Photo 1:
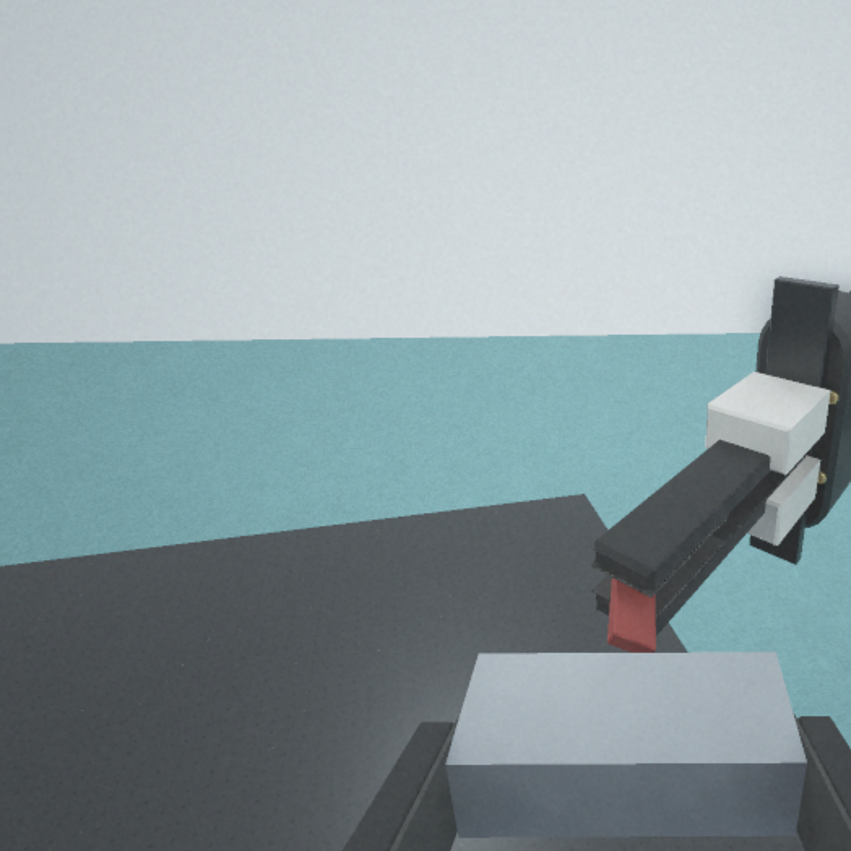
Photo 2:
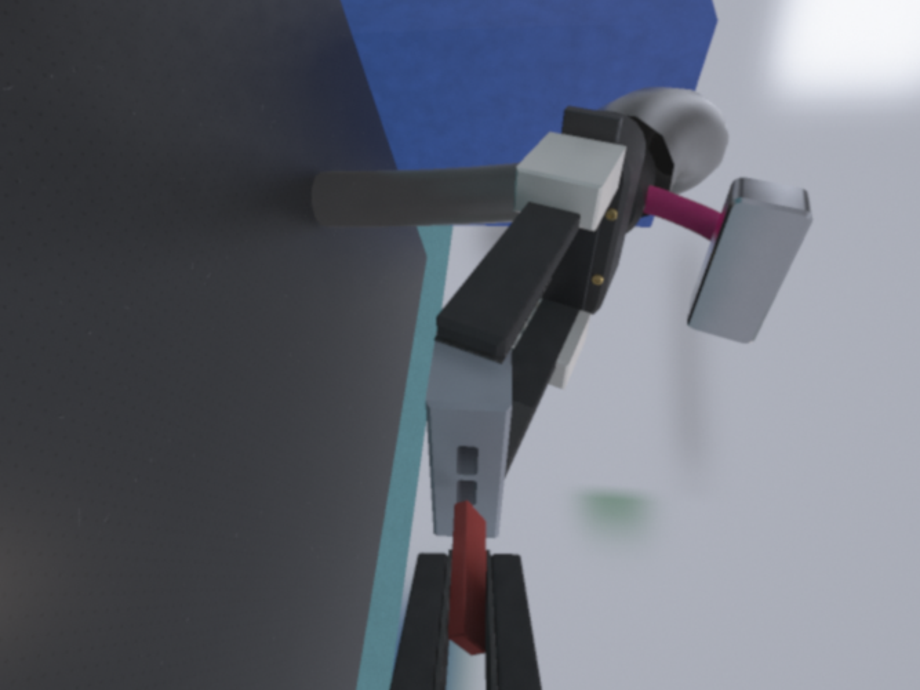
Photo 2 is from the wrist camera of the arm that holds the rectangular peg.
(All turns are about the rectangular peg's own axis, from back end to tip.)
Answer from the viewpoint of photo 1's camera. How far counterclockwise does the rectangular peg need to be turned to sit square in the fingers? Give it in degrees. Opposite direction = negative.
27
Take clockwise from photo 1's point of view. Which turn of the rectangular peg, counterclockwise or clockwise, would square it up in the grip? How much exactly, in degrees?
27° counterclockwise
